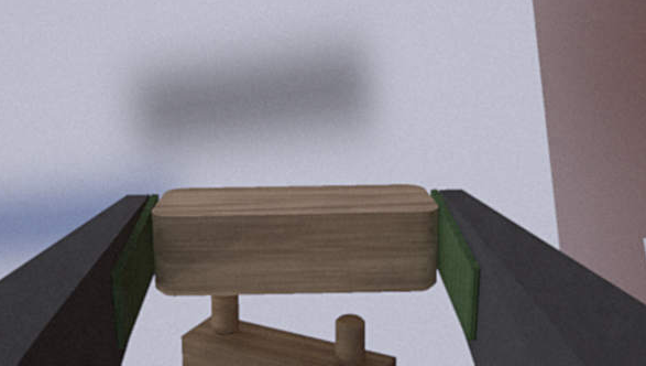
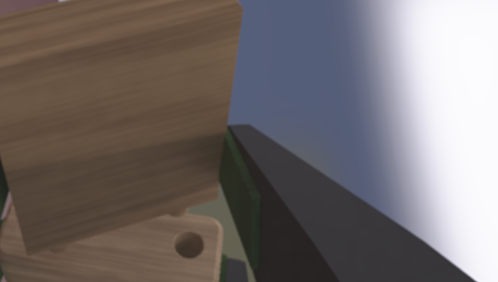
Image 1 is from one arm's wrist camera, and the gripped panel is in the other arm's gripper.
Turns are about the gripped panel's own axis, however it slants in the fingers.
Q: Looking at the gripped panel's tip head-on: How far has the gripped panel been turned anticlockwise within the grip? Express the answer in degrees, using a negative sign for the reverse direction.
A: -16
